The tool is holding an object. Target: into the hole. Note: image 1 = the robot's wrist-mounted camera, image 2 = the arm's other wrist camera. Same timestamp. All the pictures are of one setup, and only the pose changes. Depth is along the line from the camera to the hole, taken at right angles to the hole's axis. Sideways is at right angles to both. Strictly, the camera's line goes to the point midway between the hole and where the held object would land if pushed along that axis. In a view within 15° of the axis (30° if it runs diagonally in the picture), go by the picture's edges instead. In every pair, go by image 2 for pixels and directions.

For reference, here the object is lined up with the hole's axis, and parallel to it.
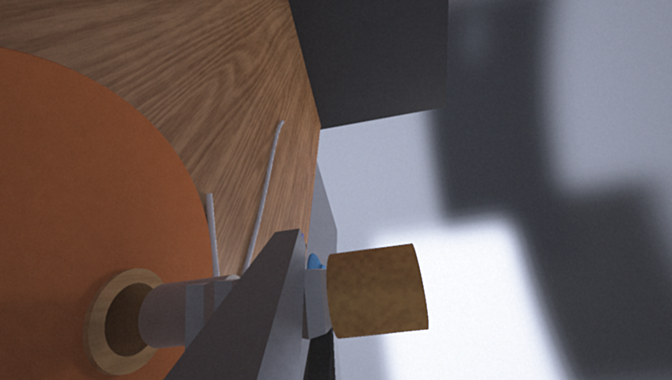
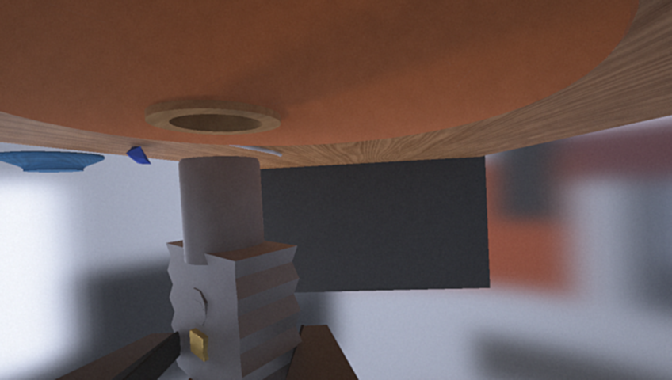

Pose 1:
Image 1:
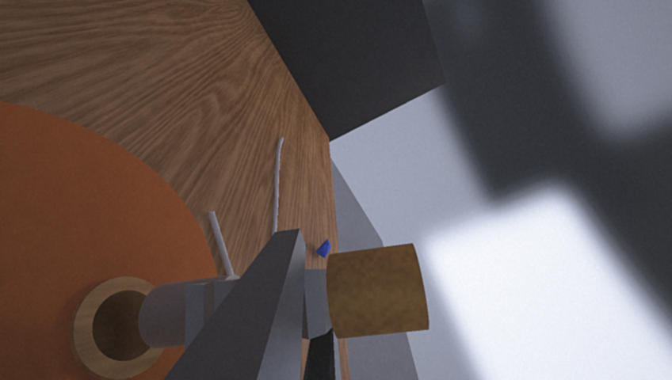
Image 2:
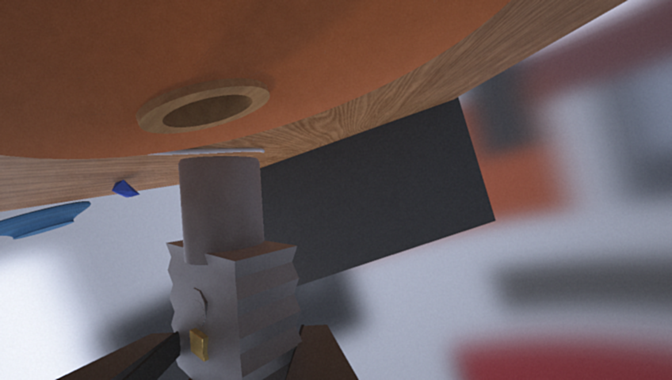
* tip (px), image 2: [220, 159]

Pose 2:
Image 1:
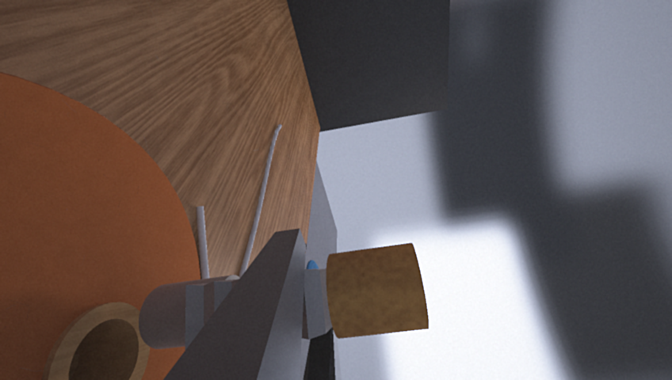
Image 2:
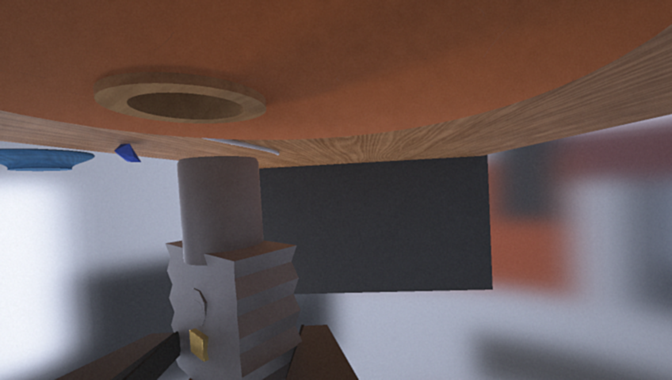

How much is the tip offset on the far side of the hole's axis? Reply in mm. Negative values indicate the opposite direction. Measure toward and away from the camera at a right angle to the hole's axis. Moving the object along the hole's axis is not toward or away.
12.4
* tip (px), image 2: [219, 159]

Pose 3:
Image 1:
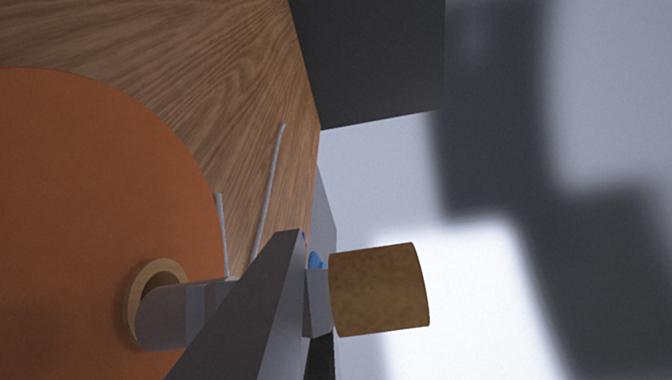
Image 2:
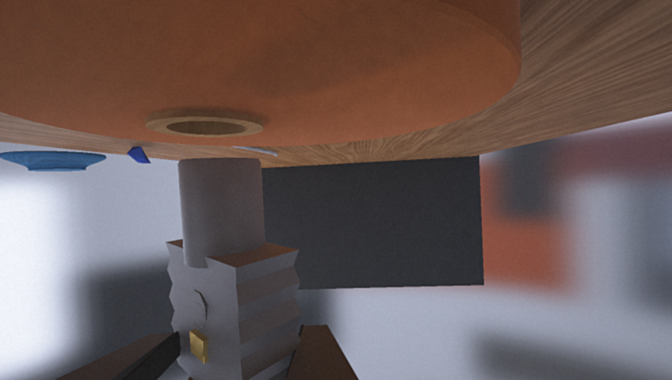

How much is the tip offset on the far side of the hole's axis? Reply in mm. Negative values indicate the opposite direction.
-17.3
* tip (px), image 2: [221, 159]
